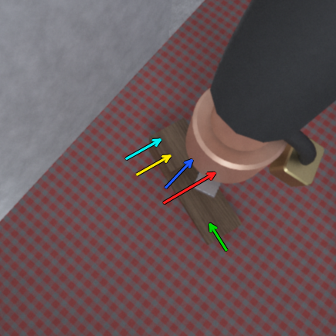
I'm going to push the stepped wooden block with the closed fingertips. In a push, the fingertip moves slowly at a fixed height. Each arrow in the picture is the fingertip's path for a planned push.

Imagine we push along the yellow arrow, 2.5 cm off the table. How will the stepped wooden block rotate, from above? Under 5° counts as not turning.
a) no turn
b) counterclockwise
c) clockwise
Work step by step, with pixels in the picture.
The push goes from (137, 174) to (169, 156).
In the picture, it goes mostly right.
The center of mass is at (184, 167).
The push's line passes above the center of mass.
Pushing right, above the center of mass, turns it clockwise.
Answer: c
